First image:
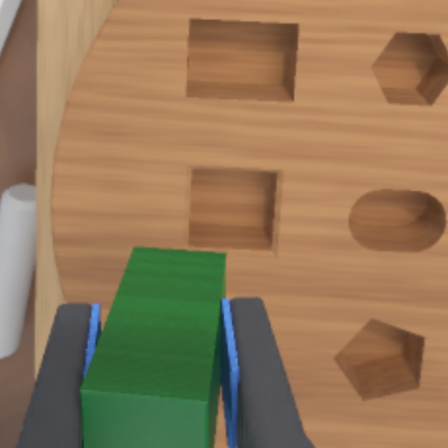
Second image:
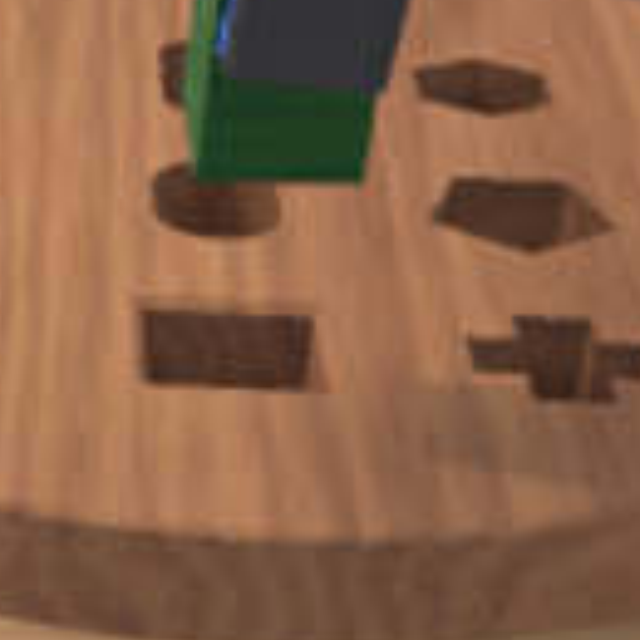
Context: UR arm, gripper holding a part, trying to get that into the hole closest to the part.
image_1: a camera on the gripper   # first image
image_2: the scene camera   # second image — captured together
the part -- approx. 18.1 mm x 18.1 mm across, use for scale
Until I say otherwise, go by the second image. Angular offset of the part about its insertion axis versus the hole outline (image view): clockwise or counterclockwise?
counterclockwise

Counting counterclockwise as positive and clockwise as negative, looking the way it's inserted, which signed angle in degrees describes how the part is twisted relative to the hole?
3°

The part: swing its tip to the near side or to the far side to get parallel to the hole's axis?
near side

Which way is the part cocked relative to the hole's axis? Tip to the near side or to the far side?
far side

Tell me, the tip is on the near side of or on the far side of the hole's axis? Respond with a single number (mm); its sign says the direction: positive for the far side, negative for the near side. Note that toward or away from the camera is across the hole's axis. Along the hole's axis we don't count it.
-12

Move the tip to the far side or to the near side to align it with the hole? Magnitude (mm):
far side, 12 mm
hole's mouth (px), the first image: (232, 212)
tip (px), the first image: (180, 290)
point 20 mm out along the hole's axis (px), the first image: (236, 261)
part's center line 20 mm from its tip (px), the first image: (163, 366)
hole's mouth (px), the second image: (233, 342)
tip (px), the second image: (270, 142)
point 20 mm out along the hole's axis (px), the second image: (253, 187)
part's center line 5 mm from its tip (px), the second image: (276, 102)
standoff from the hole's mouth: 31 mm
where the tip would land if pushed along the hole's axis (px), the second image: (239, 389)
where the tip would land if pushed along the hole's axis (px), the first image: (184, 210)
